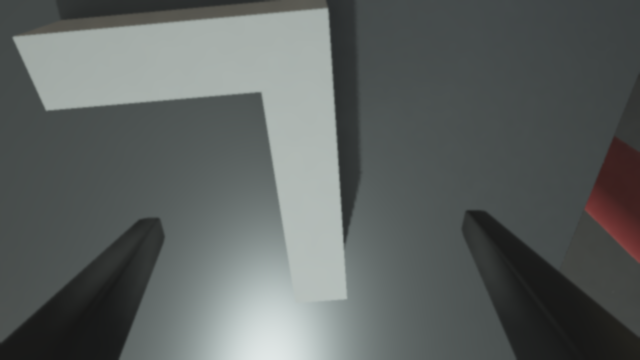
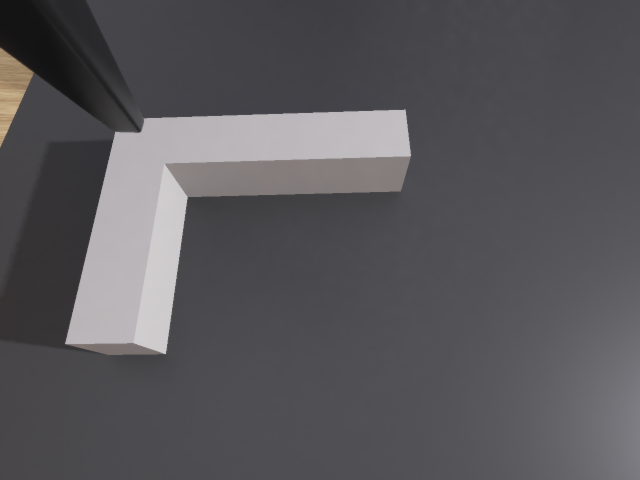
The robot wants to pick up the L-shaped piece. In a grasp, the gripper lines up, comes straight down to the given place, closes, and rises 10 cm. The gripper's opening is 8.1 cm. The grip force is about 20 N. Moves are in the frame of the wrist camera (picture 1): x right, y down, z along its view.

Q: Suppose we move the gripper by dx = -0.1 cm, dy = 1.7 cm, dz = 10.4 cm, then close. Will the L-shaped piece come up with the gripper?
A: Yes

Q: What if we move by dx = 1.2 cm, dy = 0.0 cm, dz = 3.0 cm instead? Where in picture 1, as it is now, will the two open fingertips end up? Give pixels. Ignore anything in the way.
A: (232, 217) and (468, 211)

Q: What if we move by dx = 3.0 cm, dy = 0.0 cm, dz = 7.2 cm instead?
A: (293, 208) and (473, 204)

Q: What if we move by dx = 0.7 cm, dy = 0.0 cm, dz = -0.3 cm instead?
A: (187, 229) and (494, 221)

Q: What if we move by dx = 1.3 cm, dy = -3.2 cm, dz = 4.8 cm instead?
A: (244, 131) and (452, 127)

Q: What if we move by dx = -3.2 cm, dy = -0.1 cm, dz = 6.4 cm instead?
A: (145, 208) and (335, 203)

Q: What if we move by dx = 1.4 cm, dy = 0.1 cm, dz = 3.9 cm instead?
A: (243, 219) and (464, 213)

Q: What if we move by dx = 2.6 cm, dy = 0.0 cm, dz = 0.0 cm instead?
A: (258, 227) and (557, 220)
